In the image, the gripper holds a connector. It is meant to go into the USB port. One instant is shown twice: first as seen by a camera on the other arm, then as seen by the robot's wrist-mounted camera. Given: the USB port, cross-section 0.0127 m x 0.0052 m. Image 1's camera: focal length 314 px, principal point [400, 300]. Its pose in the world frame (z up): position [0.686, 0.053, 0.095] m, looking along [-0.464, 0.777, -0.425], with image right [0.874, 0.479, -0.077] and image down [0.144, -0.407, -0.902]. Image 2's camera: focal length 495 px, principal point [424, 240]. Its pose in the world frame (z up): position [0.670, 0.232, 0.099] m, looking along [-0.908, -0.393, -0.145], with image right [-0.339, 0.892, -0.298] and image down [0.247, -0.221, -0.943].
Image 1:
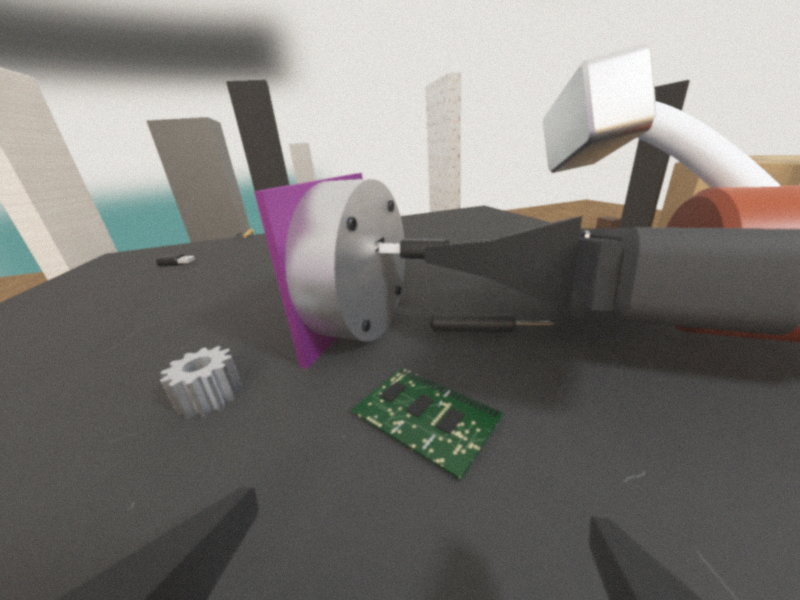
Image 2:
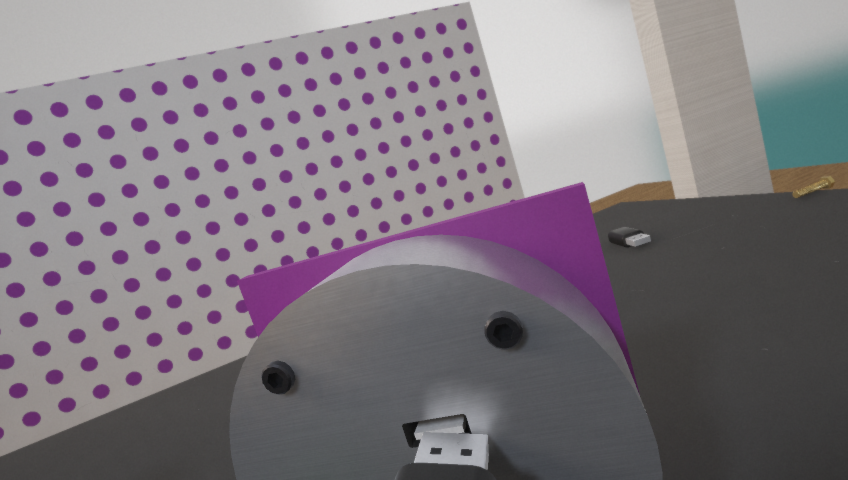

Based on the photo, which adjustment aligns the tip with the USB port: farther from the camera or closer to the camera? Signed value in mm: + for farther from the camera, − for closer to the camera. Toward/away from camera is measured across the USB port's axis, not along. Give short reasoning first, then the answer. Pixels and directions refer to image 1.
Image 1: tip at [383, 247], USB port at [379, 244]
Image 2: tip at [455, 443], USB port at [436, 431]
Let g be the gap along the axis, d the offset away from image 1's camera, and s the offset downward in image 1
s ≈ 1.8 mm
In image 1 it looks 1.8 mm out along the axis: 0.91 g + 0.42 d = 1.8
In image 2 it looks 4.0 mm across the axis (right is positive): 0.96 d + 0.28 s = 4.0
Solving: g = 0.3 mm, d = 3.6 mm
So: -3.6
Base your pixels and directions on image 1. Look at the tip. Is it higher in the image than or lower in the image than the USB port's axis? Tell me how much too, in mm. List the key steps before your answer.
Tip at [383, 247], USB port at [379, 244]
Gap along the axis ≈ 0.4 mm
Pushed straight in, it lands at [382, 247]
Its miss has a component of 3.4 px down in the image
Scale that way ≈ 1.88 px/mm
Offset = 3.4 / 1.88 = 1.8 mm
So: 1.8 mm lower
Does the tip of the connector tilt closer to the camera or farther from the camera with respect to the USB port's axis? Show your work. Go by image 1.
If it were straight, the connector would be seen about 66° from end-on
It's seen about 68° from end-on
Its back end leans 68 - 66 = 2° farther from the camera, so its tip points closer to the camera
So: closer
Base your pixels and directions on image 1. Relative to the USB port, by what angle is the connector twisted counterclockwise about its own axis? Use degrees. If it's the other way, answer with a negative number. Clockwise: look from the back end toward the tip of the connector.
-13
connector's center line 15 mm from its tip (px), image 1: [409, 248]
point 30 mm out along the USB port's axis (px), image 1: [434, 245]
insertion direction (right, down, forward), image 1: [-0.93, -0.09, 0.35]
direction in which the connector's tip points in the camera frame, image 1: [-0.95, -0.08, 0.32]
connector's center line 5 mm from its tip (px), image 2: [452, 460]
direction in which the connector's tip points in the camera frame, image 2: [0.18, -0.21, 0.96]
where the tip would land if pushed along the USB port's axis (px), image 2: [455, 442]
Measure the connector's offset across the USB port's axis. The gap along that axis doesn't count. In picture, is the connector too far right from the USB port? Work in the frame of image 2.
Yes
